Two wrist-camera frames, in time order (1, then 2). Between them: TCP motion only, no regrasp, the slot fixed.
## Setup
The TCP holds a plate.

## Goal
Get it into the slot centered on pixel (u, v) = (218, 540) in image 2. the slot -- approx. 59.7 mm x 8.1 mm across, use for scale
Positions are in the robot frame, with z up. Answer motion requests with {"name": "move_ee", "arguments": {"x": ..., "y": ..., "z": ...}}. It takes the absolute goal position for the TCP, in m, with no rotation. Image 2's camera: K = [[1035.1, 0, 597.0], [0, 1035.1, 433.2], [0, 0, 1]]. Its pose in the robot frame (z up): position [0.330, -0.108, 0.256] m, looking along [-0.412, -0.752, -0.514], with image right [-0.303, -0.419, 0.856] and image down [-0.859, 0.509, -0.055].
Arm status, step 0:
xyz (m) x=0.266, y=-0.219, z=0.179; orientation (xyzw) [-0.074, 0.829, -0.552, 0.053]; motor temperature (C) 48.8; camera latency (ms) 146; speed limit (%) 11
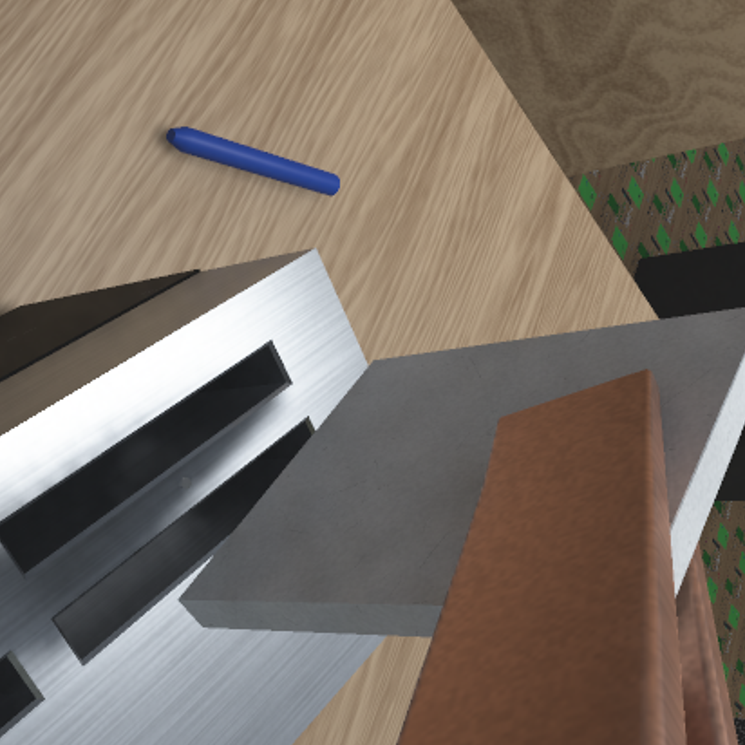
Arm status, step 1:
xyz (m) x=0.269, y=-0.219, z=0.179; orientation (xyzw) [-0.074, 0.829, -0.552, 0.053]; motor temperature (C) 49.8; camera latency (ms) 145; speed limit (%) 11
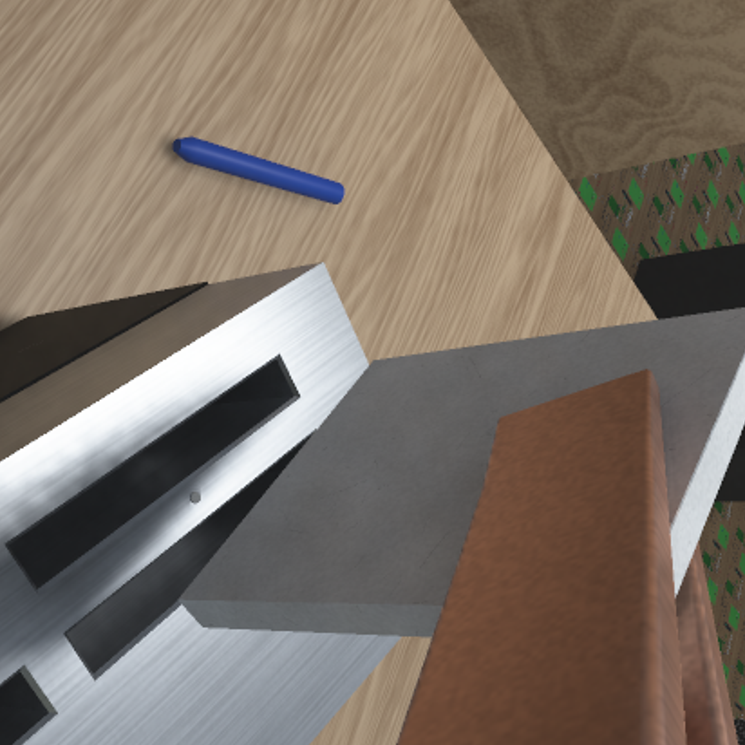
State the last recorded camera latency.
145 ms

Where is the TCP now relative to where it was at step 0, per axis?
x=0.003, y=0.000, z=0.000

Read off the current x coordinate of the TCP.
0.269
